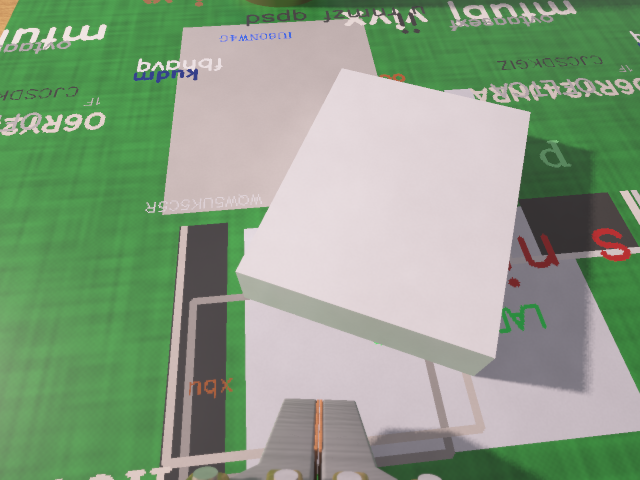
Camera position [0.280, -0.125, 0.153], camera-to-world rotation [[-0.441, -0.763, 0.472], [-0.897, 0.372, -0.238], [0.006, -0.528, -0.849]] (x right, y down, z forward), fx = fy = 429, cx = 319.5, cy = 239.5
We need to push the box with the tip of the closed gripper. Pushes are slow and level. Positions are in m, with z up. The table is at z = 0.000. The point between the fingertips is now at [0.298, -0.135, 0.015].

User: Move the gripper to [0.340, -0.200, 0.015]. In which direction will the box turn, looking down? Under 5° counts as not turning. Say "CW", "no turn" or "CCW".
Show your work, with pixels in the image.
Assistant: The push goes from [318, 428] to [422, 239].
In the image, it goes mostly up.
The center of mass is at [397, 198]. Projected to the push's height, it's at [399, 192].
The push's line passes right of the center of mass.
Pushing up, right of the center of mass, turns it counterclockwise.
Answer: CCW

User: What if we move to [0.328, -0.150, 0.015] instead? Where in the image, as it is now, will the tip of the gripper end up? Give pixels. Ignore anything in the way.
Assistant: [321, 321]

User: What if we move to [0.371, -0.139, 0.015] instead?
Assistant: [245, 237]

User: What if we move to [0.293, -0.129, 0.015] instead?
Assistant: [307, 455]

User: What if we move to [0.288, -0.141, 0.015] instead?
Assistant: [353, 448]

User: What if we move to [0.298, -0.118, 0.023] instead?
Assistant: [263, 453]

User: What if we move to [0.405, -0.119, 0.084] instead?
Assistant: [91, 30]
